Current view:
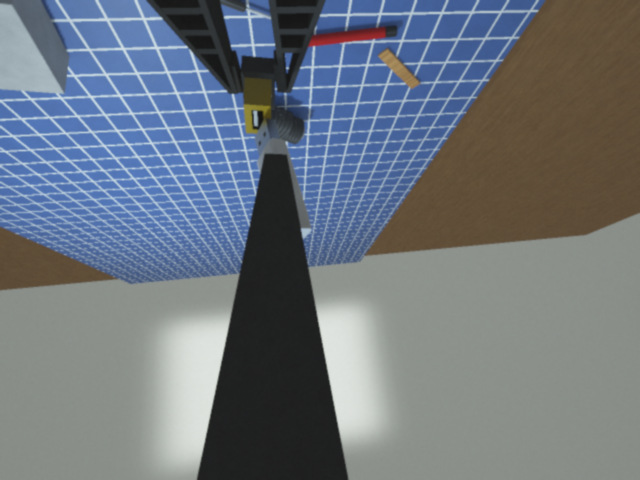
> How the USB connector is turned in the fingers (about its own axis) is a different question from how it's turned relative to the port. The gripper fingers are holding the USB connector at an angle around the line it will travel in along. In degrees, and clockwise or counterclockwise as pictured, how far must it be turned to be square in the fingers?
23.8 degrees, counterclockwise

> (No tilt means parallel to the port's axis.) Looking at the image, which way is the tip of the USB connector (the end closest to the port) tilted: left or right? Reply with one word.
left

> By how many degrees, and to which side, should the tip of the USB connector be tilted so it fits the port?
13.5° to the right

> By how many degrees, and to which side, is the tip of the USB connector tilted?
13.5° to the left

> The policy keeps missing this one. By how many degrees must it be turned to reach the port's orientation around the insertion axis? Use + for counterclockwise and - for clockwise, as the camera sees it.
23.1°

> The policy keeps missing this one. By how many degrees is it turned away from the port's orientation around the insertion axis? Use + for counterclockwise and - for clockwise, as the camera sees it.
-23.1°

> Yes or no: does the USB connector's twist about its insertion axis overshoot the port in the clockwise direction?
Yes

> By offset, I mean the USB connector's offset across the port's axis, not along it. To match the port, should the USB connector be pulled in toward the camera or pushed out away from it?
Pulled in

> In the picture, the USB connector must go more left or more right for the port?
More left

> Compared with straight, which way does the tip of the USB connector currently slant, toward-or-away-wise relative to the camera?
Away from the camera
